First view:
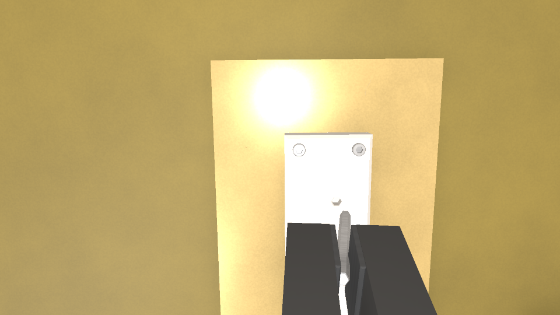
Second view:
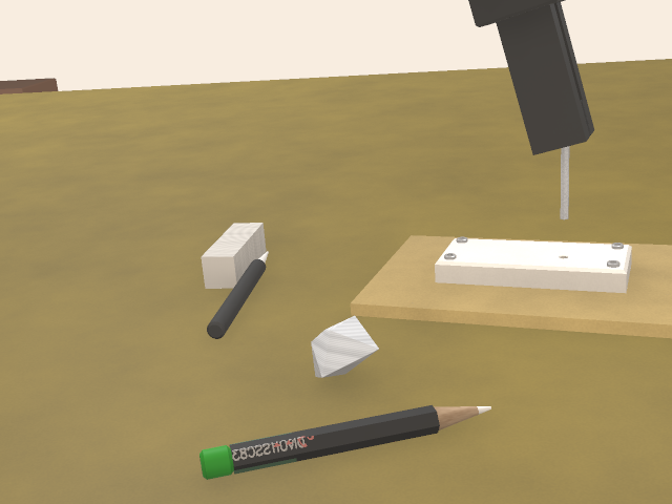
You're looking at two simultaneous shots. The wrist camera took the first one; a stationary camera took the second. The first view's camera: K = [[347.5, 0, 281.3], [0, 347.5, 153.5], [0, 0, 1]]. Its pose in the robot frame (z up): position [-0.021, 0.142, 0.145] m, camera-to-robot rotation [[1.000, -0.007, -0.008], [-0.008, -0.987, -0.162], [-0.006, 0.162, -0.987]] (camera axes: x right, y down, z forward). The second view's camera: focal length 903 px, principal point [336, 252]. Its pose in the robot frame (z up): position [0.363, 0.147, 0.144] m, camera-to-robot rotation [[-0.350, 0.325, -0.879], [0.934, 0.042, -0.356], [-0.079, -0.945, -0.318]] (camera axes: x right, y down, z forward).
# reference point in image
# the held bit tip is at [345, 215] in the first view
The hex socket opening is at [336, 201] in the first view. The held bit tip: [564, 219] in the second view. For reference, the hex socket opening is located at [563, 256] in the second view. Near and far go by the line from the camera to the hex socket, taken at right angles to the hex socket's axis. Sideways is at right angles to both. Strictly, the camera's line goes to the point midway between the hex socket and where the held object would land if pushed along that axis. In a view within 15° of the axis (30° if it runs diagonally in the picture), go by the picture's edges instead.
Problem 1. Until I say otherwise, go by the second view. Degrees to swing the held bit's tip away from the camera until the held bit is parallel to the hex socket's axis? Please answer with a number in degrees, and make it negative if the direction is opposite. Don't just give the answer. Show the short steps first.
If it were straight, the held bit would be seen about 73° from end-on
It's seen about 84° from end-on
Its tail end leans 84 - 73 = 11° away from the camera, so its tip points towards the camera
So: +11
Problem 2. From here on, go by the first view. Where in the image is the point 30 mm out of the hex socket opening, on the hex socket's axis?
[351, 231]
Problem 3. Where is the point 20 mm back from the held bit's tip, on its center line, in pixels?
[343, 239]
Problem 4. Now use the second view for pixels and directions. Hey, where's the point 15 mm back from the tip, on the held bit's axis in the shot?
[564, 182]
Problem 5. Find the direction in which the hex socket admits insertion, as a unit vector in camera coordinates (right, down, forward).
[0.08, 0.94, 0.32]
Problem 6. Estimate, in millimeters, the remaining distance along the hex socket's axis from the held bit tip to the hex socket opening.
16.5 mm
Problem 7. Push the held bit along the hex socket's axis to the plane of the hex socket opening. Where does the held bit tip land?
[564, 257]
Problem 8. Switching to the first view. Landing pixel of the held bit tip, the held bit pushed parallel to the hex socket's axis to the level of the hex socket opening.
[337, 200]
